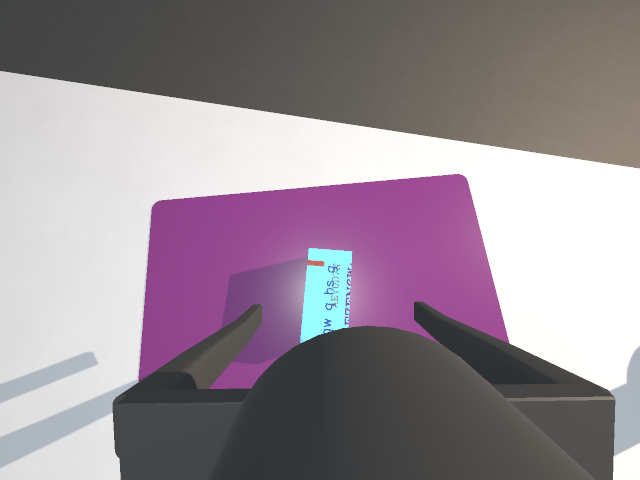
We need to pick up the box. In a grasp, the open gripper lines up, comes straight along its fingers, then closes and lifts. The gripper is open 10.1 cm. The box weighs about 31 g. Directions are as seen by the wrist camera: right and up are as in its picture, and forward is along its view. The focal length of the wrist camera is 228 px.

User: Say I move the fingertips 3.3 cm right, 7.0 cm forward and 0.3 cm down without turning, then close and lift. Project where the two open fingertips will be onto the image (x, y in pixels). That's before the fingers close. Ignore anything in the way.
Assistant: (313, 293) and (417, 291)

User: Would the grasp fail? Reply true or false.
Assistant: true
